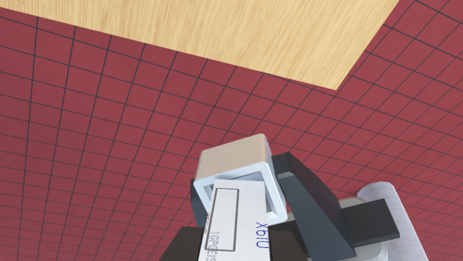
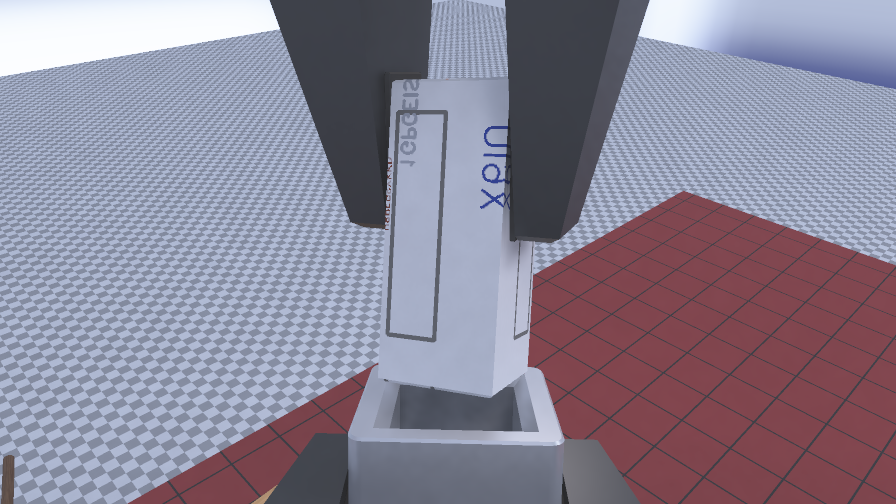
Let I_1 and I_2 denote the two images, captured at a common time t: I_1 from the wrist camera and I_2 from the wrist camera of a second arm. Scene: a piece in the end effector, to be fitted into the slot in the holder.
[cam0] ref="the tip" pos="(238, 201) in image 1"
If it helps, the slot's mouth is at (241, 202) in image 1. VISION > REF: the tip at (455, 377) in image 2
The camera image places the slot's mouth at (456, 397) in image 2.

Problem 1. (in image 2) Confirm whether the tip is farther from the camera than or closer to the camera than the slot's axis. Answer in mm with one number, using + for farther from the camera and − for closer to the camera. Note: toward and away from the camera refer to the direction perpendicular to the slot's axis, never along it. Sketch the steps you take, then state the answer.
Image 2: tip at (455, 377), slot at (456, 397)
Image 1: tip at (238, 201), slot at (241, 202)
Let g be the gap along the axis, d the offset away from image 2's camera, and s the offset to the right in image 2
s ≈ -0.2 mm
In image 2 it looks 3.4 mm out along the axis: 0.92 g + 0.38 d = 3.4
In image 1 it looks -0.3 mm out along the axis: 0.62 g - 0.73 d - 0.28 s = -0.3
Solving: g = 2.6 mm, d = 2.7 mm
Answer: 2.7
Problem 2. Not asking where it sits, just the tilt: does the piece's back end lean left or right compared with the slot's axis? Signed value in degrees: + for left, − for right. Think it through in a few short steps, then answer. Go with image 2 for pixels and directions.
Tip at (455, 377)
30 mm back along its center line: (465, 197)
If it were straight, that would be at (458, 198)
The difference has a component of 6.8 px right
At about 6.16 px/mm, that's 6.8 / 6.16 = 1.1 mm
Its back end leans asin(1.1 / 30) = 2° that way, so its tip points left
Answer: -2
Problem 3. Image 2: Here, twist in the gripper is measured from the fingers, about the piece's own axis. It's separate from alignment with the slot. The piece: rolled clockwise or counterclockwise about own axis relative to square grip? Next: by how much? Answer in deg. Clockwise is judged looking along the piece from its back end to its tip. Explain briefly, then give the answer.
Across its tip, its midline runs from (406, 369) to (508, 385)
Square in the fingers, that would run from (406, 369) to (508, 385)
So it's rolled about 0°
Answer: 0°
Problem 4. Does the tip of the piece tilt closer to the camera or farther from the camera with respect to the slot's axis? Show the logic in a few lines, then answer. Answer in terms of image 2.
Tip at (455, 377)
30 mm back along its center line: (465, 197)
If it were straight, that would be at (458, 198)
The difference has a component of 2.4 px farther from the camera
At about 0.64 px/mm, that's 2.4 / 0.64 = 3.8 mm
Its back end leans asin(3.8 / 30) = 7° that way, so its tip points closer to the camera
Answer: closer
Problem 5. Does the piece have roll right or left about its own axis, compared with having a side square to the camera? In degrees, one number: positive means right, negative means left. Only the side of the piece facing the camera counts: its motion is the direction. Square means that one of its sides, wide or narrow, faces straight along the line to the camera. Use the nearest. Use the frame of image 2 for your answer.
-21
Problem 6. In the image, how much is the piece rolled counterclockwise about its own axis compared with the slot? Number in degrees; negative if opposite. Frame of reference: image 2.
-21
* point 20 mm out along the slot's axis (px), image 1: (240, 237)
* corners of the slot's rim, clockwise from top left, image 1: (209, 189), (257, 175), (272, 214), (226, 225)
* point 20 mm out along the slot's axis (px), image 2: (458, 278)
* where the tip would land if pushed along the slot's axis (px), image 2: (455, 391)
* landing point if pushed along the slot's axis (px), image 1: (238, 197)
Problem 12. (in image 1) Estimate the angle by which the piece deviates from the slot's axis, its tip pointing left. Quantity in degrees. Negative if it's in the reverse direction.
-1
